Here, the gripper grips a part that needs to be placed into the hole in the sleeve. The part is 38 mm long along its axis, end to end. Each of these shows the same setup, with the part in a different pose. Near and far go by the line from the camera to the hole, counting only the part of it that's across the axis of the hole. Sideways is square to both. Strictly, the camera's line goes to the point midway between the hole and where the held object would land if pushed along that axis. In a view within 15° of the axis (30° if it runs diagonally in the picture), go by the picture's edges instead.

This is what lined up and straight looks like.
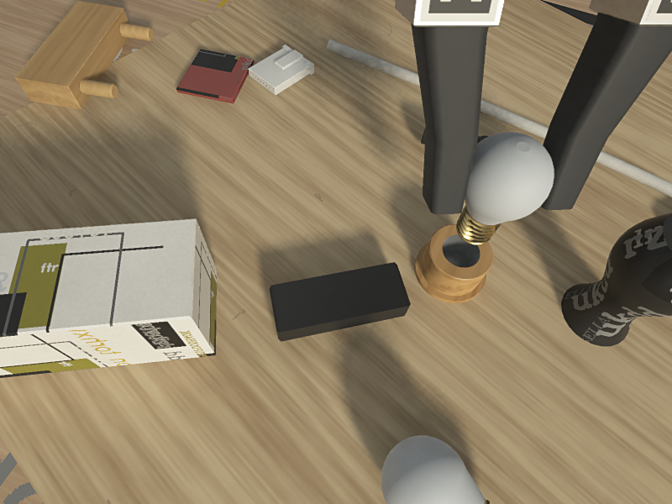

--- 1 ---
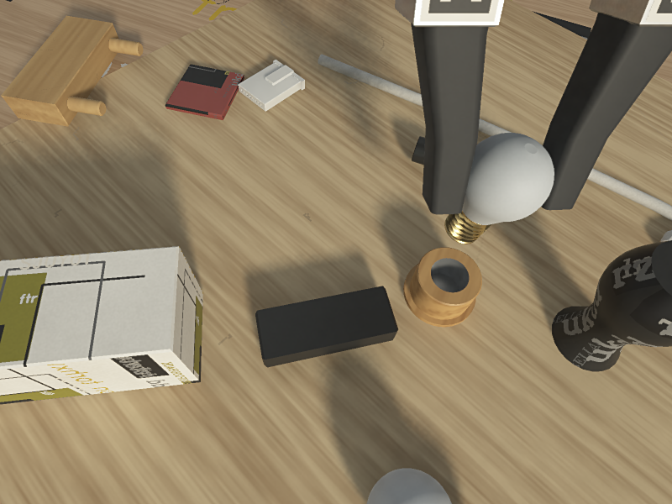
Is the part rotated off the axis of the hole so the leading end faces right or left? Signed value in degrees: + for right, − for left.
-8
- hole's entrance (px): (449, 274)
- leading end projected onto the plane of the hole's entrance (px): (447, 254)
